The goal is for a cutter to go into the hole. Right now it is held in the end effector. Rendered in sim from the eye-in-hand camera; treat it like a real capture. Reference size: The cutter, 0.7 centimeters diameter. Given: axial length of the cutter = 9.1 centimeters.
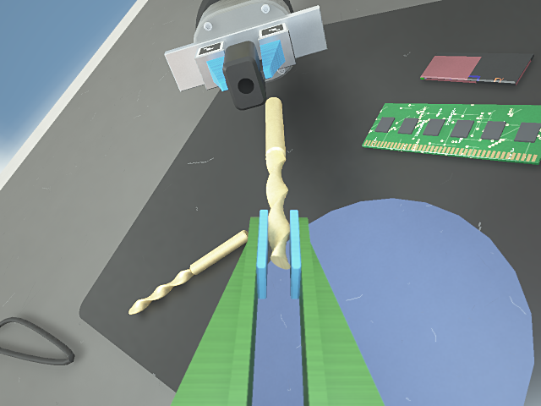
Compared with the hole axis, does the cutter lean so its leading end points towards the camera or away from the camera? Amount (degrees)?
Towards, 3°

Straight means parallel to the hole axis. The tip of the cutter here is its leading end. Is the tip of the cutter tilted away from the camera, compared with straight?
No

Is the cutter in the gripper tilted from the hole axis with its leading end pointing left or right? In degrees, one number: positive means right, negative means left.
2

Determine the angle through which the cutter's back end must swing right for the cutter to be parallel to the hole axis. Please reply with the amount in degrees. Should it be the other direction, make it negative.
2

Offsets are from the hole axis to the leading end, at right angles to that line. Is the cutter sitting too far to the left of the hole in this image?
No

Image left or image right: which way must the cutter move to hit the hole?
Image left
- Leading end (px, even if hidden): (273, 104)
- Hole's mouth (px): (245, 86)
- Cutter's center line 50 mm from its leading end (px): (276, 171)
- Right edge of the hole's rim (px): (254, 85)
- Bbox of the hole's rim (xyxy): [237, 78, 254, 94]
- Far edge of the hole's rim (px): (246, 94)
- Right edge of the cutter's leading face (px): (280, 103)
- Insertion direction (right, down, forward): [-0.05, -0.61, 0.79]
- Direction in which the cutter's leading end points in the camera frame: [-0.02, -0.65, 0.76]
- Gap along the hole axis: 21.6 mm
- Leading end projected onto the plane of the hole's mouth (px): (271, 85)
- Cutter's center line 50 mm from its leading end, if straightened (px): (280, 165)
